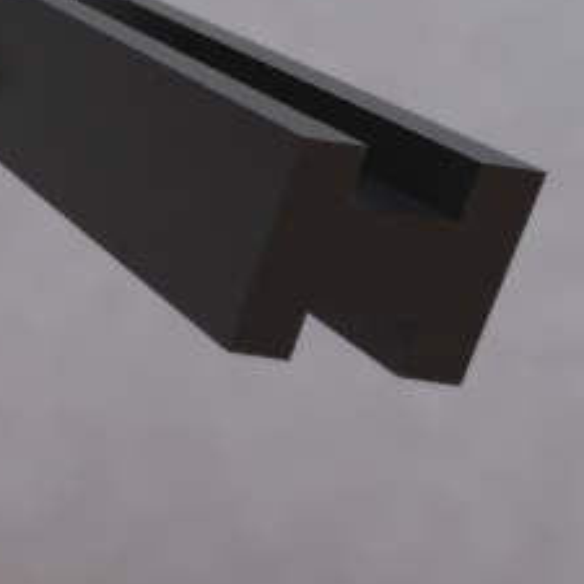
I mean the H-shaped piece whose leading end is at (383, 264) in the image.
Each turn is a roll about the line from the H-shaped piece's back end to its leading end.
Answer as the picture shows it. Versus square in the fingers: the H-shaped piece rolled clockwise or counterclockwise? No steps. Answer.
clockwise
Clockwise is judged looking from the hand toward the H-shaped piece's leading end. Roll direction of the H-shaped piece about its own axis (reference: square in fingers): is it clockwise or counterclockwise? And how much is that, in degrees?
11° counterclockwise
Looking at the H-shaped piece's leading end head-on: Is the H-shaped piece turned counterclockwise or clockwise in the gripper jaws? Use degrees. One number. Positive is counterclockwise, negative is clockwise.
-11
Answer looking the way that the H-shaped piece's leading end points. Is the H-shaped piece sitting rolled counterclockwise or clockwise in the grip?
counterclockwise
